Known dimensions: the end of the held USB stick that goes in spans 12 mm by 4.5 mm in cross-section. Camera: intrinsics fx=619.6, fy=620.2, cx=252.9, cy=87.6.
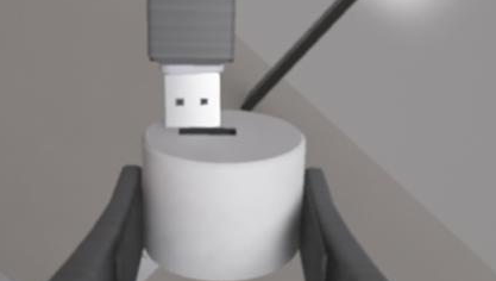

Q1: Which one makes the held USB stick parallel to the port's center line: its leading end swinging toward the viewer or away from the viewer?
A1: away
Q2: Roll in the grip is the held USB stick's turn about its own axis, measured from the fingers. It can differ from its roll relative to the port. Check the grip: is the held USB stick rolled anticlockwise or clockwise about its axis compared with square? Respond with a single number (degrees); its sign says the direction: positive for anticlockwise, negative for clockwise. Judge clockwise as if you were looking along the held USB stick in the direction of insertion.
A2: 0
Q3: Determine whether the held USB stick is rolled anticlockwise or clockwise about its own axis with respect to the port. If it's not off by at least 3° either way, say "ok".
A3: ok
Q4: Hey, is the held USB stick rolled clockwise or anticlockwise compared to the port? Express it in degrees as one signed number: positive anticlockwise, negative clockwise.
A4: 1
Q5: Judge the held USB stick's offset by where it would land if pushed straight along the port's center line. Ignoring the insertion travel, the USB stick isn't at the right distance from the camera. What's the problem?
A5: It's too far from the camera.
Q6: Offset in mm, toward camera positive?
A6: -1.8 mm
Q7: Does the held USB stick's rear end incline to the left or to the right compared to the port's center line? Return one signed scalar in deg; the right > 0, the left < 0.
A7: -2
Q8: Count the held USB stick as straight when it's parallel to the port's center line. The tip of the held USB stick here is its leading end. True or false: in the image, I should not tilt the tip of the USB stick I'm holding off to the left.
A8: False
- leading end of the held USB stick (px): (193, 125)
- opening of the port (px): (207, 131)
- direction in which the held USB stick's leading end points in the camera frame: [0.01, 0.99, 0.11]
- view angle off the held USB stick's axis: 80°
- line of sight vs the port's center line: 70°
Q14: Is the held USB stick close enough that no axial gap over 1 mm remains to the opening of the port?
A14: yes
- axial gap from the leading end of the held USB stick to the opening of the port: 0.07 cm
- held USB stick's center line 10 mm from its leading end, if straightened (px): (193, 82)
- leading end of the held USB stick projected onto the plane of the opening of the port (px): (193, 128)
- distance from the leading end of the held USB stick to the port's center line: 0.37 cm
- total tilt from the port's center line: 9°
